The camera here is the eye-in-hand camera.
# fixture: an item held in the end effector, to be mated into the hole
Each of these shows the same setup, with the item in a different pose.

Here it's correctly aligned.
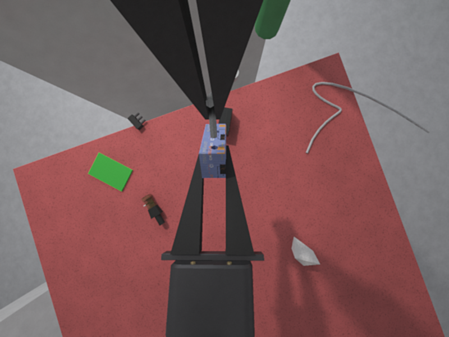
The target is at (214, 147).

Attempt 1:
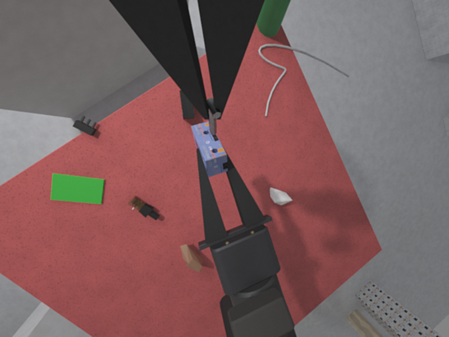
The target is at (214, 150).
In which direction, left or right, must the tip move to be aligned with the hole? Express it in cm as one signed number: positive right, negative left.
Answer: -0.05
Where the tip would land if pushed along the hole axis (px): (215, 152)
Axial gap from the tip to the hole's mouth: 3.03 cm

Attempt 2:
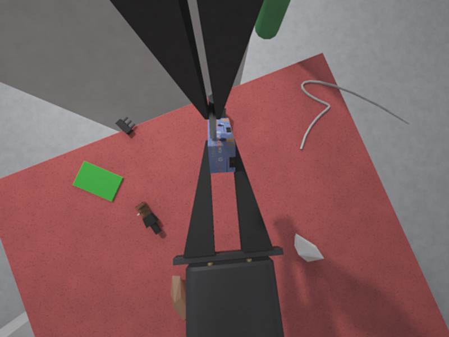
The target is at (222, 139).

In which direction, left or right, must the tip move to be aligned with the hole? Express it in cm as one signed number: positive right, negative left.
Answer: 0.95
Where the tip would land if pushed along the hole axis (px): (213, 140)
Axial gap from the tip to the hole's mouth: 0.26 cm

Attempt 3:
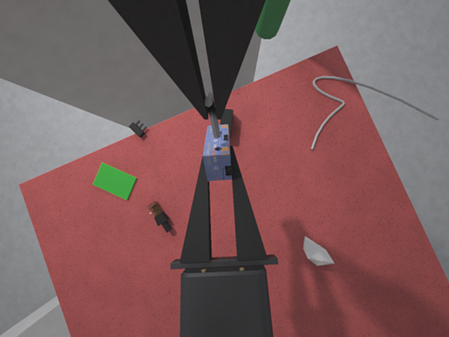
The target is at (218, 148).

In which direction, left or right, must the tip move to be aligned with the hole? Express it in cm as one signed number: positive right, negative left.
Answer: -0.04
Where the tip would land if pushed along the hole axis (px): (218, 145)
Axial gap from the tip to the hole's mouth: 1.02 cm

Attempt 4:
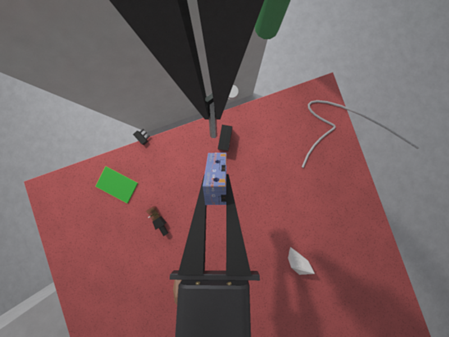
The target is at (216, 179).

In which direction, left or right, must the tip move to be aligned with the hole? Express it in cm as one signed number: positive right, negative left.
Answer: -0.02
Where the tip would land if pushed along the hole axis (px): (216, 177)
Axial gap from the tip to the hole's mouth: 5.52 cm

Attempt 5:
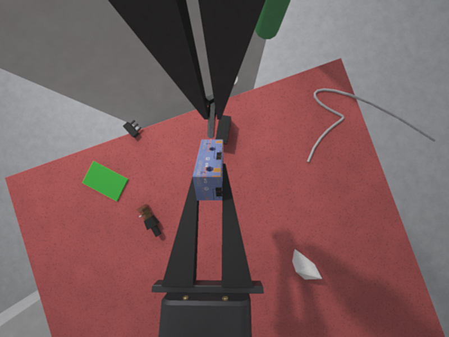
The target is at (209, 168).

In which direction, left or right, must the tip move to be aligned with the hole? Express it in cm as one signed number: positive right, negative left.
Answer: -0.35
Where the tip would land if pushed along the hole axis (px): (212, 154)
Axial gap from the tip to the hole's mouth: 2.09 cm

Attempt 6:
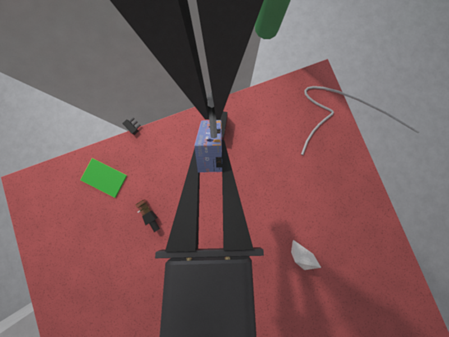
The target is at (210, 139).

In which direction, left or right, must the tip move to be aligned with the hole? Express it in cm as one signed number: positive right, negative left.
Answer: -0.39
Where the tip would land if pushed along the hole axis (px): (214, 141)
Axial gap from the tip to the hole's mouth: 0.50 cm

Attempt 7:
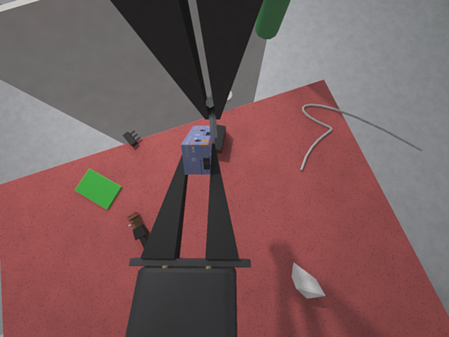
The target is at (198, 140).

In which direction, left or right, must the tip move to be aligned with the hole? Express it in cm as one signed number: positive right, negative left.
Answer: -1.58
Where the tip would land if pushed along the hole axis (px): (214, 140)
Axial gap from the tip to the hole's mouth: 0.34 cm
